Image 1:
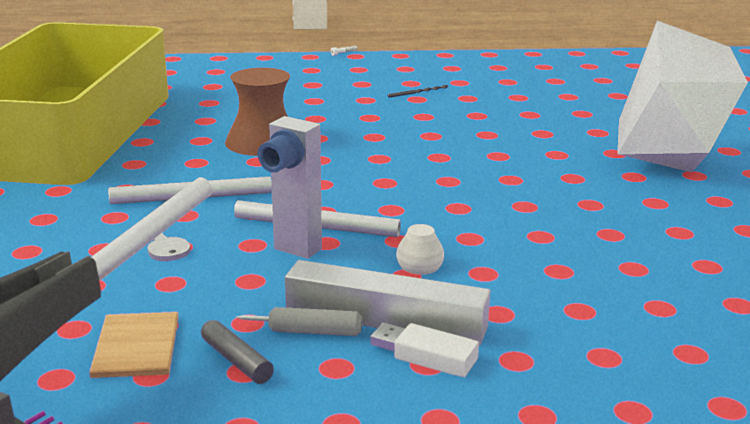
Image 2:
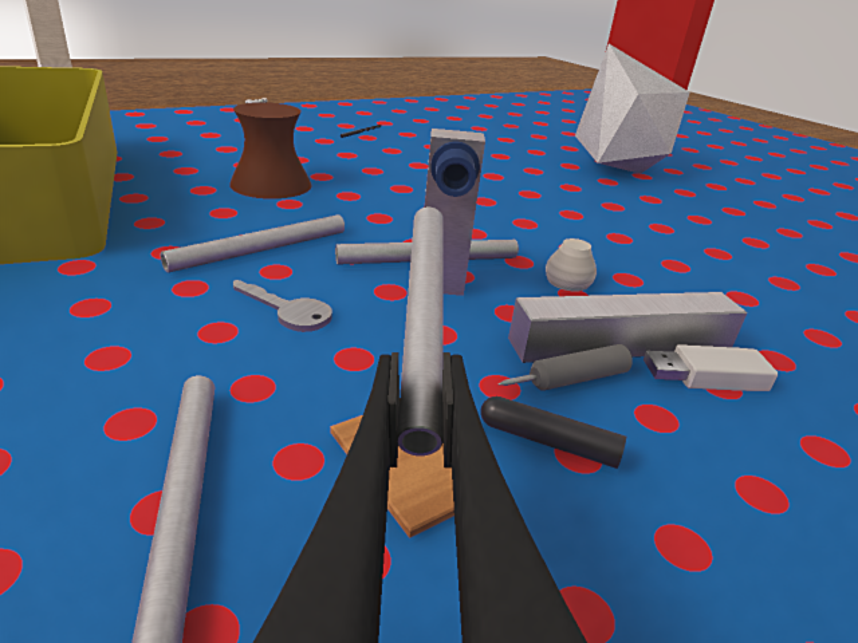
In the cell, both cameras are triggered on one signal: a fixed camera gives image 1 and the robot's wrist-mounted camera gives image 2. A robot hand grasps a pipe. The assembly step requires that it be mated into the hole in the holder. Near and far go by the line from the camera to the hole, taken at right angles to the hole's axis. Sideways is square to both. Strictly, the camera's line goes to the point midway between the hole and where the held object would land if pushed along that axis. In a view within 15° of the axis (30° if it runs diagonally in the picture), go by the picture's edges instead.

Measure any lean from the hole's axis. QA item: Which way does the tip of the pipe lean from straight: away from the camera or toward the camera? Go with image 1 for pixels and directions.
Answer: The tip leans 4° toward the camera.

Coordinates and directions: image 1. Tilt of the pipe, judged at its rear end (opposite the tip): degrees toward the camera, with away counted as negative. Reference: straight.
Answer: -4°

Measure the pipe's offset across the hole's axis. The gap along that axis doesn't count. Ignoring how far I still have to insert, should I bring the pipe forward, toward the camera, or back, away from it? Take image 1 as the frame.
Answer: I should bring it forward.

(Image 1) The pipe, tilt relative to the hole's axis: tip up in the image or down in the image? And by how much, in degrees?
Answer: 7° up

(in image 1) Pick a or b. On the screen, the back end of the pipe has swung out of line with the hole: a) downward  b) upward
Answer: a

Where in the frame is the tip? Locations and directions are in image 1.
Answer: [204, 186]

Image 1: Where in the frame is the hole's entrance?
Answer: [270, 157]

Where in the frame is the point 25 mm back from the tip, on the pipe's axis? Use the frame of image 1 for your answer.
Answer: [167, 214]

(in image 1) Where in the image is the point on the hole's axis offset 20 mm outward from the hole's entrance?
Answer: [244, 172]

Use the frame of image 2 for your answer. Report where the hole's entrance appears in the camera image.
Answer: [455, 177]

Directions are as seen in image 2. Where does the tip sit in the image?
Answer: [428, 220]

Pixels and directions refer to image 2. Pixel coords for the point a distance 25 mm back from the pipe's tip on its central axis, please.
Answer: [426, 264]

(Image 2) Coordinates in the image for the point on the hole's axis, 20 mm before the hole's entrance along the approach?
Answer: [457, 195]

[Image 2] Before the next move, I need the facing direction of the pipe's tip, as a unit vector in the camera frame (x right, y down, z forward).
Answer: [0.04, -0.63, 0.77]

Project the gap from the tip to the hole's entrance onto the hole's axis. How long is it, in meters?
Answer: 0.0372 m

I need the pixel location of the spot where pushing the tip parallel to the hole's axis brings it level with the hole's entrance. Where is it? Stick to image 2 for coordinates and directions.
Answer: [430, 182]

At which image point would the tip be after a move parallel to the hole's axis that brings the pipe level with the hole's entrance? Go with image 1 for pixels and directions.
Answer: [254, 159]

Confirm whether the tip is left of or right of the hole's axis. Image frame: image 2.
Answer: left

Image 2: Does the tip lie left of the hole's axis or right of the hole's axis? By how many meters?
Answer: 0.0093 m left
